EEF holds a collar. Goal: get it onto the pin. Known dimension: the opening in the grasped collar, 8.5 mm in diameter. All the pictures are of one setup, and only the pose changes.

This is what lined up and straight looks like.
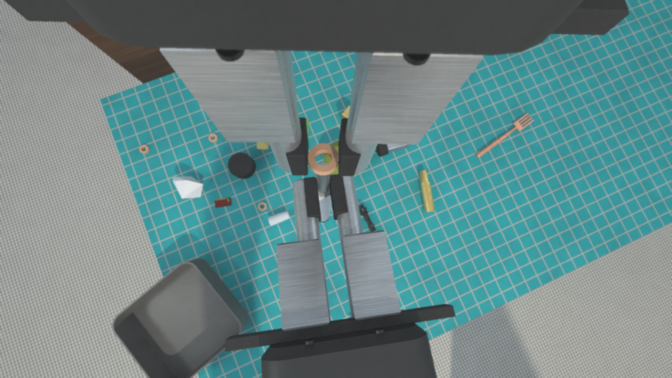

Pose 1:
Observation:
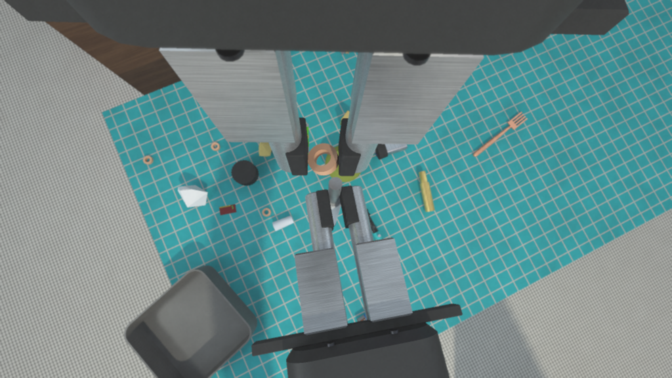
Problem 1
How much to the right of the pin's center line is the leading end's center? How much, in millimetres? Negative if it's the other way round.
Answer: -7
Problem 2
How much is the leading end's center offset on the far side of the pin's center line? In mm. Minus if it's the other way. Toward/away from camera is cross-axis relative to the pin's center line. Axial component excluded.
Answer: 3
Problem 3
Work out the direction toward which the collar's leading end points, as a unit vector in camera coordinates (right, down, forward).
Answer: [0.20, 0.27, 0.94]

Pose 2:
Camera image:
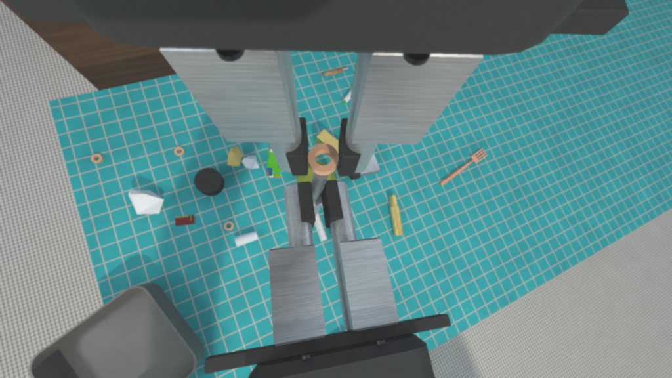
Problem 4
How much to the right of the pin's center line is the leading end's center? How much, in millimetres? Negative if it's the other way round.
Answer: -1
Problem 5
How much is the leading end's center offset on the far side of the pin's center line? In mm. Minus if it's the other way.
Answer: 2
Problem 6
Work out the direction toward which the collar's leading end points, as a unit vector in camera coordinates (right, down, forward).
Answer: [-0.03, 0.28, 0.96]

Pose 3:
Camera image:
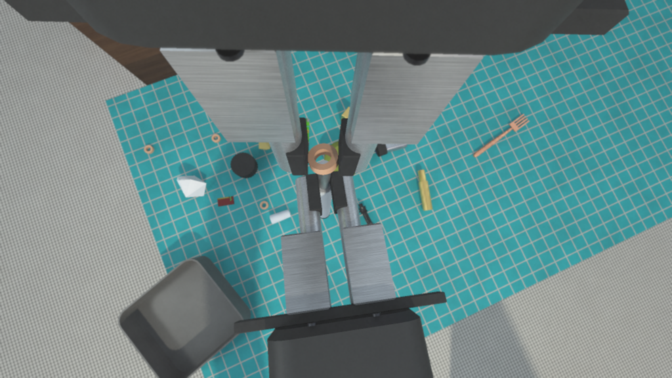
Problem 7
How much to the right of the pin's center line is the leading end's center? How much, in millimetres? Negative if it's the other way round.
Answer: 0
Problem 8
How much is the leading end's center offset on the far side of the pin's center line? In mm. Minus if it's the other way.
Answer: -6
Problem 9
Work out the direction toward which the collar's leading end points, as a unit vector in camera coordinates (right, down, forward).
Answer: [0.09, 0.41, 0.91]

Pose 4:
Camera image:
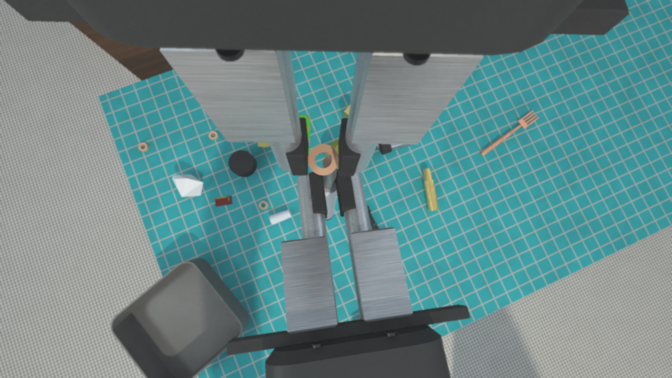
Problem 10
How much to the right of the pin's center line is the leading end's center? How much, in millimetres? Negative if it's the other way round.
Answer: -4
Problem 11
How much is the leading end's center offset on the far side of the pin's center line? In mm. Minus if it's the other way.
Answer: 0
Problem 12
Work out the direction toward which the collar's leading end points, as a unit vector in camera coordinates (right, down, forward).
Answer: [-0.02, -0.01, 1.00]

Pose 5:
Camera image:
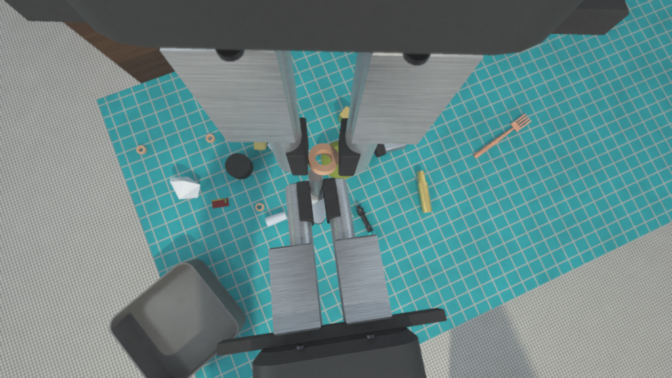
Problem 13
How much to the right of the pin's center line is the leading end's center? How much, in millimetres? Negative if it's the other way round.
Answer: 4
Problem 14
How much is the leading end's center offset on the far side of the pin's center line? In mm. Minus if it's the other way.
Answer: 2
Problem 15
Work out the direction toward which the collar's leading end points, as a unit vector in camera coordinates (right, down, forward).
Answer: [-0.13, 0.30, 0.95]

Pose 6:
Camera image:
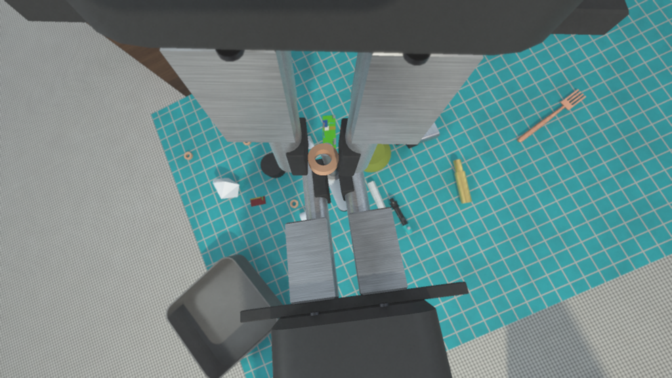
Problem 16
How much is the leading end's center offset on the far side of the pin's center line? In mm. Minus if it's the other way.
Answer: -12
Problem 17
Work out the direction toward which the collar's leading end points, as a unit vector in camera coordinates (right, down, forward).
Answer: [-0.03, 0.28, 0.96]

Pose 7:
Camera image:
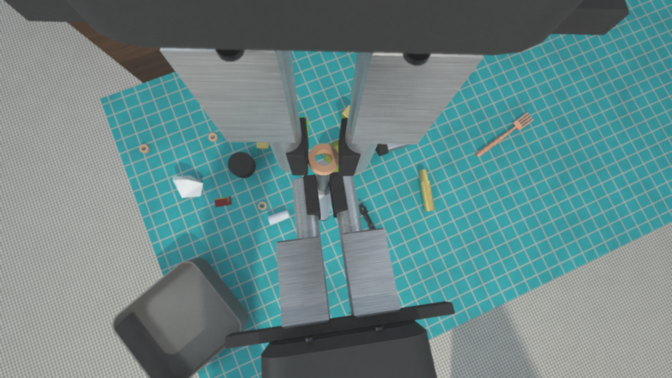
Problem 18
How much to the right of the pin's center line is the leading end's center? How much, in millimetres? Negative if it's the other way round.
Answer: 0
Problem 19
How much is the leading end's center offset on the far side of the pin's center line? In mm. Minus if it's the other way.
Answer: -1
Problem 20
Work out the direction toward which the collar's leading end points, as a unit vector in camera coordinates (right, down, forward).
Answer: [-0.14, 0.26, 0.96]
